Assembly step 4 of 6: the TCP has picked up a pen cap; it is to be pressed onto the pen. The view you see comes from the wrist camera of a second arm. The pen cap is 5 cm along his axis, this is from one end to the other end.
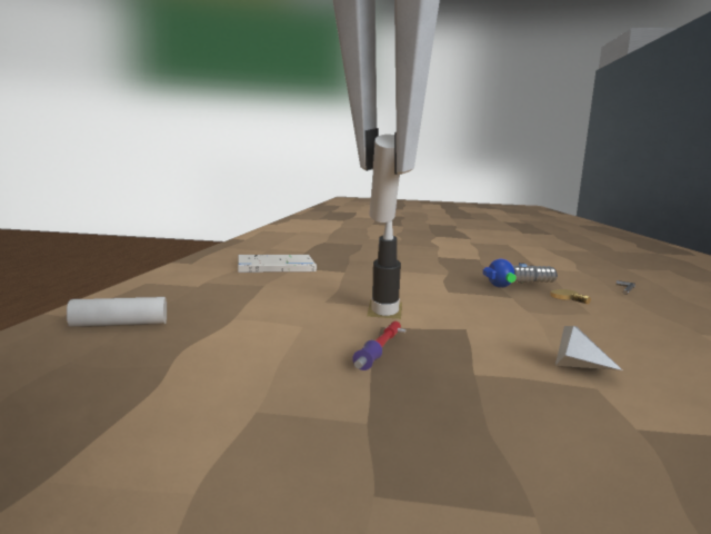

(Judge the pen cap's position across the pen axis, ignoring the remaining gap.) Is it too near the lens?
No

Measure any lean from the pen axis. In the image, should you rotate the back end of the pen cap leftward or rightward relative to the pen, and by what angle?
Leftward, 3.2°

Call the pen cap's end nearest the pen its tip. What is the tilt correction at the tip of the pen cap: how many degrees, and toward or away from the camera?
17.0° toward the camera

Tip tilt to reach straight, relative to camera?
17.0° toward the camera.

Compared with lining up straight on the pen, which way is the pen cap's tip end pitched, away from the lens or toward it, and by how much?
Away from the lens, 17.0°

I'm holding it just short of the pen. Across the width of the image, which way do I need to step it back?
To the right.

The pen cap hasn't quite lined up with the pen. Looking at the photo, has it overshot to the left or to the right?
It has overshot to the left.
